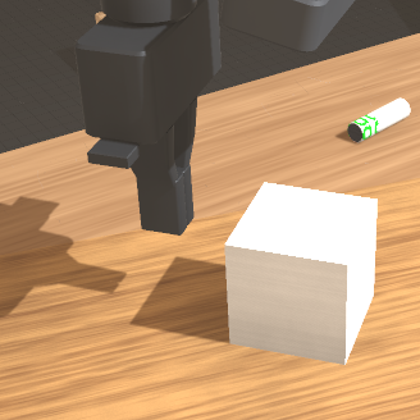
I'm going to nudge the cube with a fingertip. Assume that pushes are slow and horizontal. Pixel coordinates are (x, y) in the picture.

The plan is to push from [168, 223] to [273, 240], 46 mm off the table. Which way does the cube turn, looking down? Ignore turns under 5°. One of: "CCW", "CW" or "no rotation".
no rotation
